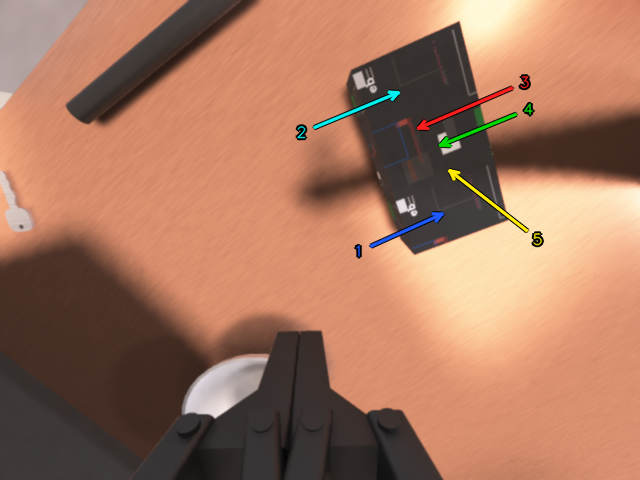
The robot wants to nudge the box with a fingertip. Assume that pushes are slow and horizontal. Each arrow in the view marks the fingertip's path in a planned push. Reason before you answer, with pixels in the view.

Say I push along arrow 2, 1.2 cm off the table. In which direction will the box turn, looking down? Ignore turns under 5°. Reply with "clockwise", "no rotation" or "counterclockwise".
Center of mass: (424, 149)
Path: (314, 127) to (398, 92)
Looking along the push, its line passes 4.5 cm left of the center of mass.
Pushing on the left turns it clockwise.
Answer: clockwise
